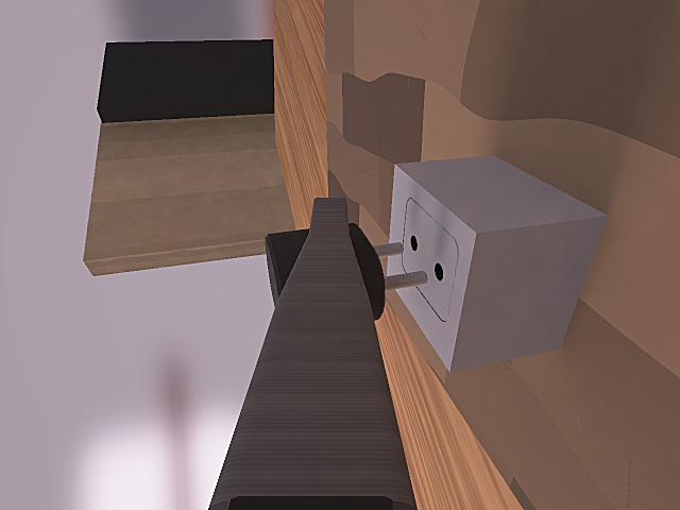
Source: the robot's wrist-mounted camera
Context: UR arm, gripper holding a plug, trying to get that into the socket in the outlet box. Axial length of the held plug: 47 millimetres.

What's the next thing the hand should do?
Move the plug 1 mm up in the image and 2 mm toward the camera. Then guide it straight in.

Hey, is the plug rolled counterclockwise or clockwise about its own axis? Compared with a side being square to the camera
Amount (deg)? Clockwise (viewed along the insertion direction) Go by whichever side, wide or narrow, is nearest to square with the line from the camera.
Clockwise, 34 deg
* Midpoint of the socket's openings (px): (425, 256)
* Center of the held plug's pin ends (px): (412, 261)
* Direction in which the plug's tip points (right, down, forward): [0.97, -0.14, 0.21]
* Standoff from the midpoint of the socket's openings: 4 mm
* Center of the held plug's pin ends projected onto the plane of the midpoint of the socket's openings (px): (423, 260)
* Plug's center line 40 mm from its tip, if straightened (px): (293, 278)
